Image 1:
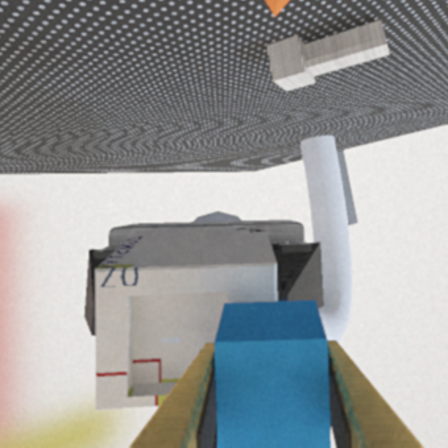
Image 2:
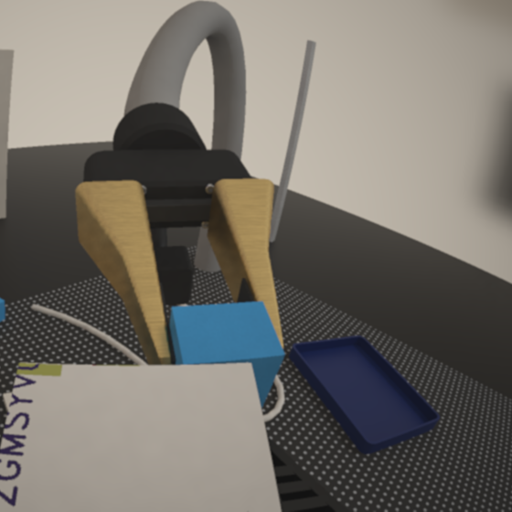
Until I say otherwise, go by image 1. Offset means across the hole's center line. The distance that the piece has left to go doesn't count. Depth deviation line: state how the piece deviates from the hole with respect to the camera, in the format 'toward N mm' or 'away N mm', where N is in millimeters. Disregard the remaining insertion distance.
toward 2.0 mm
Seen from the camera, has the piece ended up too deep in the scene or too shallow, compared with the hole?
Too shallow
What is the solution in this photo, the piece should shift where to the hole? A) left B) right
A
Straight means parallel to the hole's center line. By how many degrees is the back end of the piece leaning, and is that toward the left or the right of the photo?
5°, toward the left.
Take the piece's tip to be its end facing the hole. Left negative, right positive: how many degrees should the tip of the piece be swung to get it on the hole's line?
-5°
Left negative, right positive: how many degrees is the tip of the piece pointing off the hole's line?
5°
